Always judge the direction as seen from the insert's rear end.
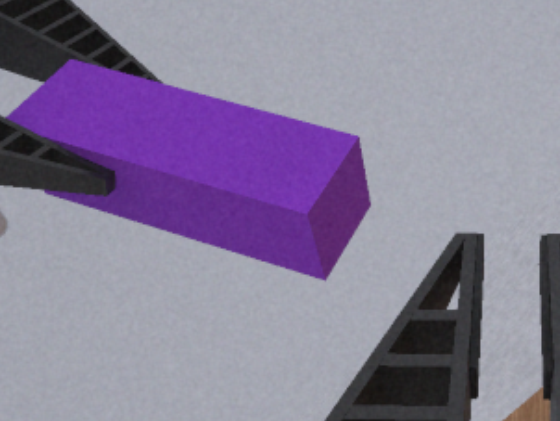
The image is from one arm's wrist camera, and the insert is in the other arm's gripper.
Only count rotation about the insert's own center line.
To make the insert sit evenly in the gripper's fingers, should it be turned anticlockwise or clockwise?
Anticlockwise
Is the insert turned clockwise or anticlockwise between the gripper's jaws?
Clockwise
